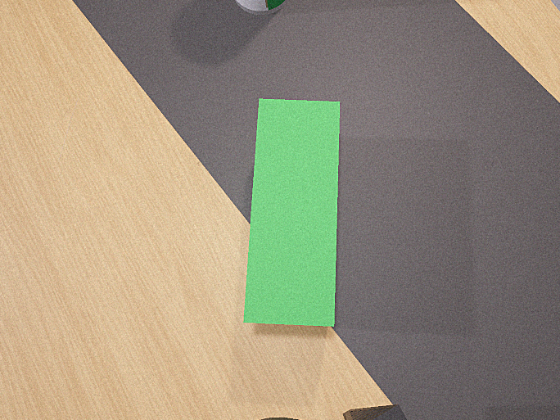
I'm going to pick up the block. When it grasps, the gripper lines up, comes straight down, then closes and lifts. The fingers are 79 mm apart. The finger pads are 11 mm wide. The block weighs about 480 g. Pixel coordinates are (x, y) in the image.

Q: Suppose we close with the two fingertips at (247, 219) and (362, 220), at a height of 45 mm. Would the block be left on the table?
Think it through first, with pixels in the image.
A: Way in: clear.
The fingers overlap it by 21 mm from their tips.
Width at the pads: 54 mm
Once gripped, the pads press on it head-on.
Weight: about 480 g
Center of mass: (295, 217), 5 mm horizontally from the middle of where it's gripped
The pads can hold that.
Answer: No
